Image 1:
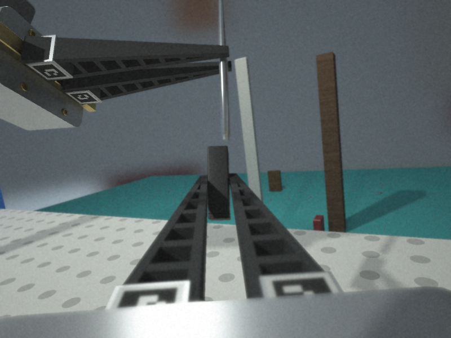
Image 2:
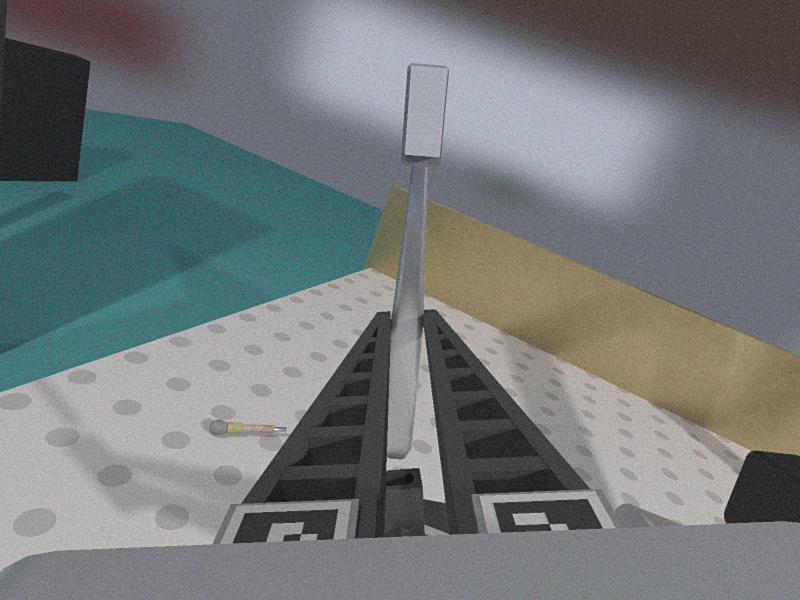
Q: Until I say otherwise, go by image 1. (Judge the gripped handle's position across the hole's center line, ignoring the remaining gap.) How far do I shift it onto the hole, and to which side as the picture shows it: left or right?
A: 4.5 mm to the left
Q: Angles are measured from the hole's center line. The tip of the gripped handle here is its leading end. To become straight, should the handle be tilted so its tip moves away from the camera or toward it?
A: It should be tilted so its tip moves toward the camera.
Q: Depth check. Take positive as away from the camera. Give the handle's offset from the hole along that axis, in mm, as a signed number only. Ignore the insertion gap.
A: -0.7
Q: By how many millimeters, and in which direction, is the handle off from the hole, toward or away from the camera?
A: 0.7 mm toward the camera
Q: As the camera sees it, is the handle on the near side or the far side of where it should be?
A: the near side
